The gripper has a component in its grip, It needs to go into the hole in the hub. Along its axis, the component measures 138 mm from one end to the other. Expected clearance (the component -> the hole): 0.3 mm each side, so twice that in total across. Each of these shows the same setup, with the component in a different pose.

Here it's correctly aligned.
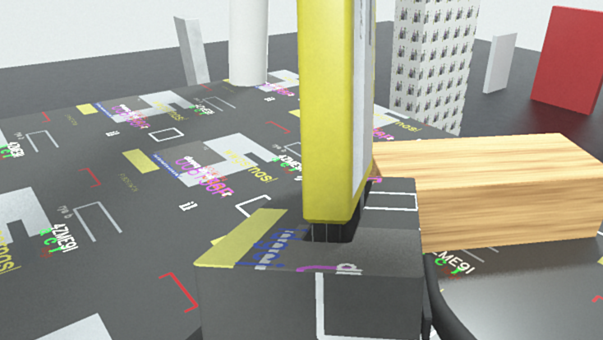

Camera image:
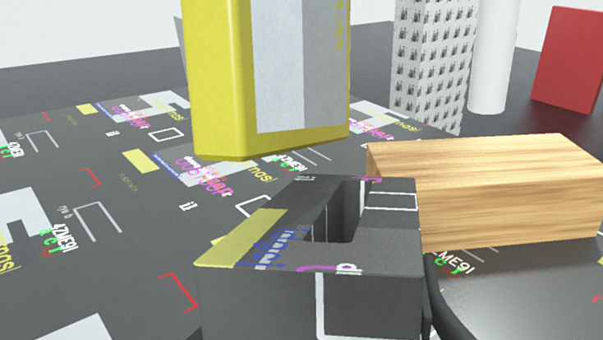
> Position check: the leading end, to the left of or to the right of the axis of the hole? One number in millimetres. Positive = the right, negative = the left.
-14.4

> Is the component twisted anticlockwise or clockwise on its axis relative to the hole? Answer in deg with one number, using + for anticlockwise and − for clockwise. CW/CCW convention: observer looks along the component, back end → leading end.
-9

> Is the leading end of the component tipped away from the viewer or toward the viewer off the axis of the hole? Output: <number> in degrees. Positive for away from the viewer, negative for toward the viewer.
-2

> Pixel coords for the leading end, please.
(293, 146)

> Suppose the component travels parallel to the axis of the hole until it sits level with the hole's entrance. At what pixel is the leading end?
(295, 214)

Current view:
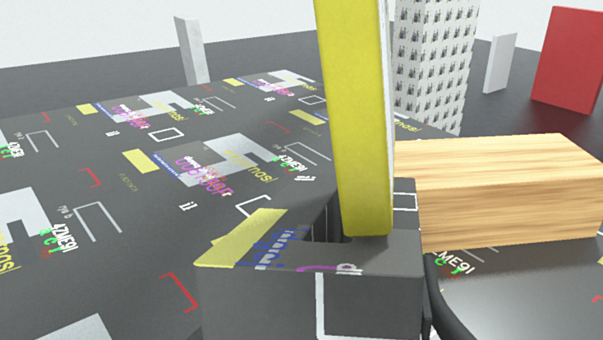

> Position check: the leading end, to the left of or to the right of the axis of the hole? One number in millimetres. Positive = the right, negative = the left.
8.6

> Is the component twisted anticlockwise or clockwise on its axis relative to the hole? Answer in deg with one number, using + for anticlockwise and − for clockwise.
1

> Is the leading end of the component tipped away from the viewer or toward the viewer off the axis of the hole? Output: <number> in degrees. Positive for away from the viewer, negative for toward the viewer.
12

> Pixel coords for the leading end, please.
(375, 176)

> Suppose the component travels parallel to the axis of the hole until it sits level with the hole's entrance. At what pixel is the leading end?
(374, 206)

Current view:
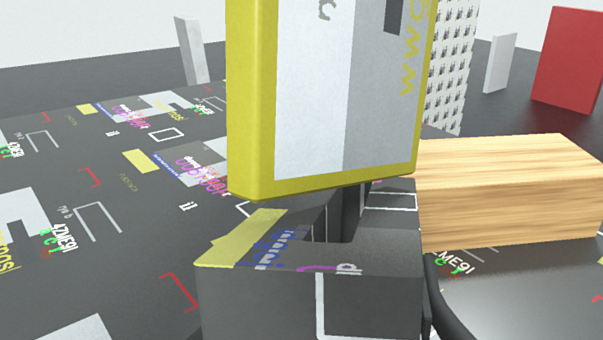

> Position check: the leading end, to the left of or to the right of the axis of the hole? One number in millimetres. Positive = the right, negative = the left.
-2.1

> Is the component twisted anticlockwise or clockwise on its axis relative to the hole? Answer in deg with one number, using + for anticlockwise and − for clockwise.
-33

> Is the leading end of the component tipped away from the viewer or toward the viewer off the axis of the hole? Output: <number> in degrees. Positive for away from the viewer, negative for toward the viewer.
1

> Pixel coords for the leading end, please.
(338, 182)

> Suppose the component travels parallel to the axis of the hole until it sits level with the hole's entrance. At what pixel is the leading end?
(338, 206)

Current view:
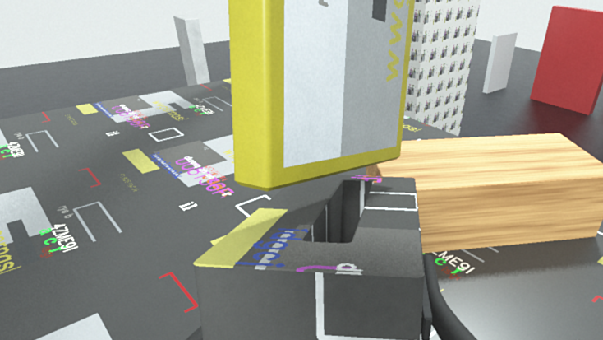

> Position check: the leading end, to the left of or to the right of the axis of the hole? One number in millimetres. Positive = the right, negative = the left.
-3.4

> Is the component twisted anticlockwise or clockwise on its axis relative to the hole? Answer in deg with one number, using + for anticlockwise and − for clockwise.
-25

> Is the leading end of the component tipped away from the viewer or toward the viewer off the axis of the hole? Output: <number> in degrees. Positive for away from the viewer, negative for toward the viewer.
0

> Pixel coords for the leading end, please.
(334, 169)

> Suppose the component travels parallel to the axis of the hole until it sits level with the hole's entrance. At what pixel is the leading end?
(334, 203)

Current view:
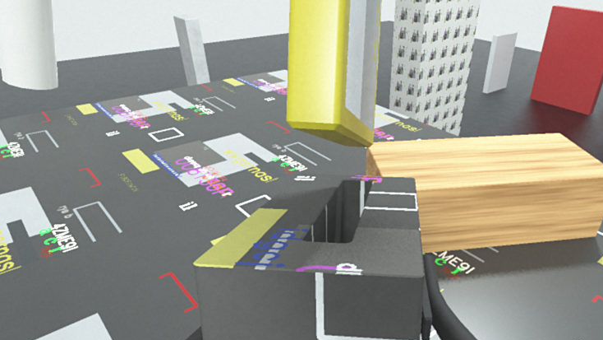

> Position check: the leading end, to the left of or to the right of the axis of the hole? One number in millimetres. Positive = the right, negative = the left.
-1.3

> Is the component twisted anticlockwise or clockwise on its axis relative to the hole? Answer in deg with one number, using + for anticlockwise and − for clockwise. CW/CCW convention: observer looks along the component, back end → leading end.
-2

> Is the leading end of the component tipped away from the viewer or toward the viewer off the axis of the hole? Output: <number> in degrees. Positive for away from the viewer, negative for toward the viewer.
-10

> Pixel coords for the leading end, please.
(341, 140)

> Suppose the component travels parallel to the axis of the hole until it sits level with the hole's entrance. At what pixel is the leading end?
(341, 209)

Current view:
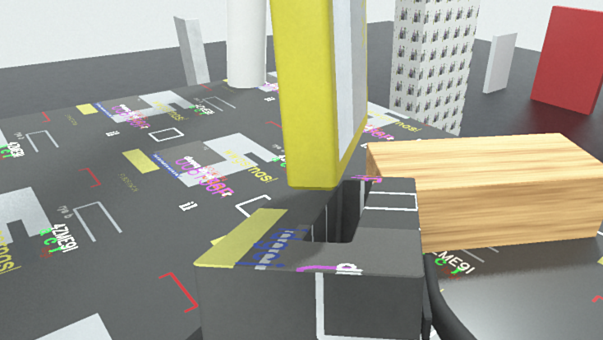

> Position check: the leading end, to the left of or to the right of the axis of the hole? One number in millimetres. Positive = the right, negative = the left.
-2.5

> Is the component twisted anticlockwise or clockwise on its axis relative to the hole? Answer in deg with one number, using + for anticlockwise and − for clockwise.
-1

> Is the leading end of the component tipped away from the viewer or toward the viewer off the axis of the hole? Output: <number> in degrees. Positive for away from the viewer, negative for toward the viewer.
7

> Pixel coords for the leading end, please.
(337, 149)

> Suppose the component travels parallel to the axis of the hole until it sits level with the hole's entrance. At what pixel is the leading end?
(337, 204)

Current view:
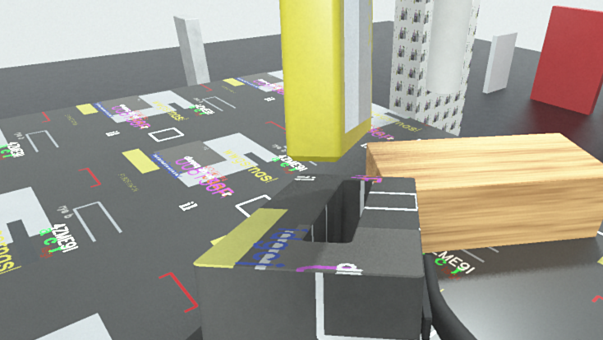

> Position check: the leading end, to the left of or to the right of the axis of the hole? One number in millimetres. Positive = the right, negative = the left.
-1.5

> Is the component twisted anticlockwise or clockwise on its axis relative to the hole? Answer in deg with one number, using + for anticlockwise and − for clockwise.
-1

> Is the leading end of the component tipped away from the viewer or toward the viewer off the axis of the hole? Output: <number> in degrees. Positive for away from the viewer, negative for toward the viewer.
0

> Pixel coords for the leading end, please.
(340, 142)

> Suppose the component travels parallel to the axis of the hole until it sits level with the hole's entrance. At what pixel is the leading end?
(340, 211)
